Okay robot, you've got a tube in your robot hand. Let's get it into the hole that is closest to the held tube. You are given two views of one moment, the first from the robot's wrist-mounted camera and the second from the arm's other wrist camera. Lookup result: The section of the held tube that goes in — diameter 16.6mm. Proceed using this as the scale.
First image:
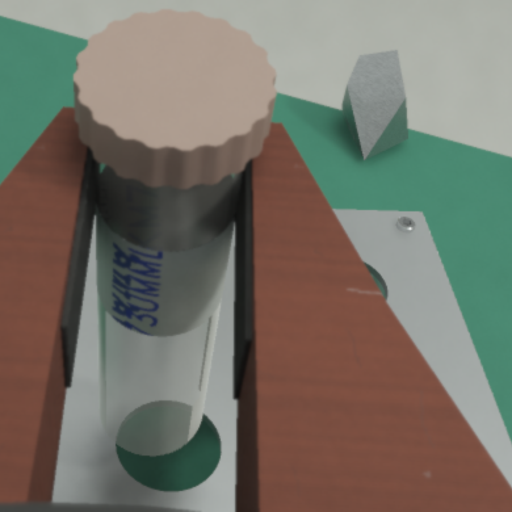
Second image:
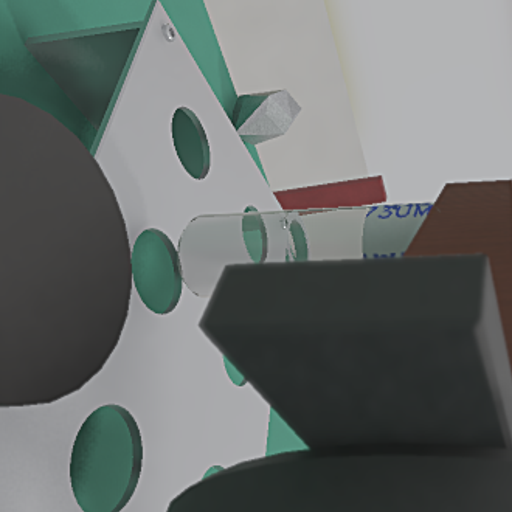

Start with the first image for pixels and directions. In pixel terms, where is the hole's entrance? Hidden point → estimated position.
(168, 444)

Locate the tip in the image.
(150, 408)

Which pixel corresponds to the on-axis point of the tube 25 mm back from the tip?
(157, 325)

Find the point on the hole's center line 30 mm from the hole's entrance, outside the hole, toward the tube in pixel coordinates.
(186, 324)

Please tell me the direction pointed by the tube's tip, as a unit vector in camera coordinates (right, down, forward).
[-0.06, 0.66, 0.75]

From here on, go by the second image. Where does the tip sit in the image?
(202, 256)

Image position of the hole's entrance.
(158, 271)

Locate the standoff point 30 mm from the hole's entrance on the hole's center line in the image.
(304, 248)

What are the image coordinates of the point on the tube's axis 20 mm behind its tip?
(297, 252)

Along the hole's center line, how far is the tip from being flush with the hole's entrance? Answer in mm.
11.0 mm

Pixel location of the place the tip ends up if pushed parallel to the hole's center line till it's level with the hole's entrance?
(147, 264)

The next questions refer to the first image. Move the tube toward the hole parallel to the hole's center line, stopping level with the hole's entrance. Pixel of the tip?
(146, 449)

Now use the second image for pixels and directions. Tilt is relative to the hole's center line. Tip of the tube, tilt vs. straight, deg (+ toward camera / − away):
-8°

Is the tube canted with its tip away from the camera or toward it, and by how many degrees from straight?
Tip away from the camera, 8°

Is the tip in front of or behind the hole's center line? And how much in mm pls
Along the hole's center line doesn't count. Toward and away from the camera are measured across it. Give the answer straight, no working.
3.7 mm in front

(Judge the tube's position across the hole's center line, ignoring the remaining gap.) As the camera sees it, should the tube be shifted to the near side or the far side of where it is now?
the far side

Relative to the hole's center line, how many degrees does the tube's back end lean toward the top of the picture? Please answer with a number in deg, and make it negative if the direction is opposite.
-6

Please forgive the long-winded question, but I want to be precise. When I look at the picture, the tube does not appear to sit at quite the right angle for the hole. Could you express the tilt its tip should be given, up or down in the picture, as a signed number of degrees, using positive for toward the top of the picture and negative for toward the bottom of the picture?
-6°

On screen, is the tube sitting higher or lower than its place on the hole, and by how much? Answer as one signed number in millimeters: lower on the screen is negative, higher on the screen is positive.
+1.6 mm

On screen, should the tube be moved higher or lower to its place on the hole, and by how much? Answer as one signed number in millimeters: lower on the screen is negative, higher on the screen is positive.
-1.6 mm

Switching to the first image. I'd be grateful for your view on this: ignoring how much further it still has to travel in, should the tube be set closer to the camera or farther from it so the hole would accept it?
farther

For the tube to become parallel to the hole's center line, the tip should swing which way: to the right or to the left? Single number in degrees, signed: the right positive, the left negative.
-1

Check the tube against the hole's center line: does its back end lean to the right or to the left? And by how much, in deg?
1° left
